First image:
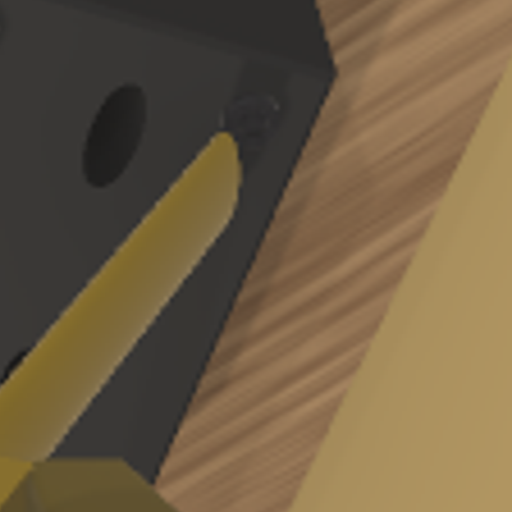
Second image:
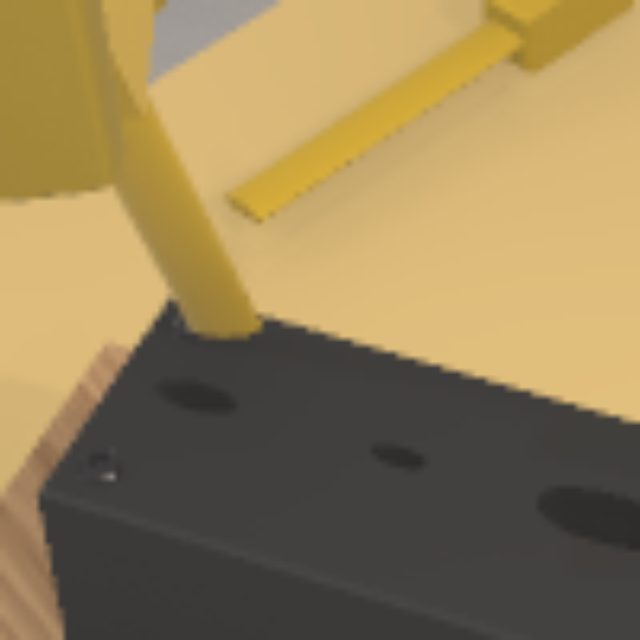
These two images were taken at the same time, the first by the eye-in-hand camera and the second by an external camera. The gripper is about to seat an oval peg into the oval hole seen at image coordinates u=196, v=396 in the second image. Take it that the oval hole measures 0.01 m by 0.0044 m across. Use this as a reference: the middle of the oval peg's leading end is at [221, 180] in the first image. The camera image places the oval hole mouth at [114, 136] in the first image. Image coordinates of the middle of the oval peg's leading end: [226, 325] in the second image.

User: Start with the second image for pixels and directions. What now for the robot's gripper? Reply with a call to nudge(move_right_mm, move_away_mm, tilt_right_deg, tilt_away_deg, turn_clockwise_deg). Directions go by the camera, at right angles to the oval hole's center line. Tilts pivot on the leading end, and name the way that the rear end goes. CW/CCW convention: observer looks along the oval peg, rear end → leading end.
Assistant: nudge(-4.4, -8.0, 10, 20, 18)

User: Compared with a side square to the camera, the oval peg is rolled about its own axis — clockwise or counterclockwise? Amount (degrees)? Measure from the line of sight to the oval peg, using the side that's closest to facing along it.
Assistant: Unclear from this view: probably between 55° clockwise and 27° clockwise. I'd look again from closer, or from another side.
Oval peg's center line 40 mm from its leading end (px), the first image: [58, 381]
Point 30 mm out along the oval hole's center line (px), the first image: [131, 320]
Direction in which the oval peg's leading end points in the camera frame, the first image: [0.42, -0.42, 0.80]
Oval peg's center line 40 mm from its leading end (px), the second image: [143, 168]
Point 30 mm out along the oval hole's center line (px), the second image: [172, 205]
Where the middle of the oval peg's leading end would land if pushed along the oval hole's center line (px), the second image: [228, 344]
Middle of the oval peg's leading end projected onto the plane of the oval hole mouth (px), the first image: [218, 163]
